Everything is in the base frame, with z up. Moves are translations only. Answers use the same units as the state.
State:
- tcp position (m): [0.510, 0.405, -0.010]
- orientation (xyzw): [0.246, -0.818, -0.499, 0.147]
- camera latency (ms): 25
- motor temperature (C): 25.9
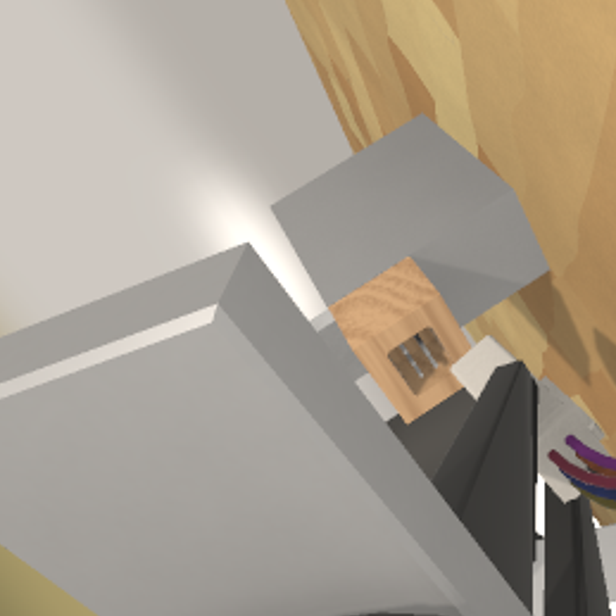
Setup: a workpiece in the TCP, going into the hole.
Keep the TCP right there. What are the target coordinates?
[0.510, 0.405, -0.010]
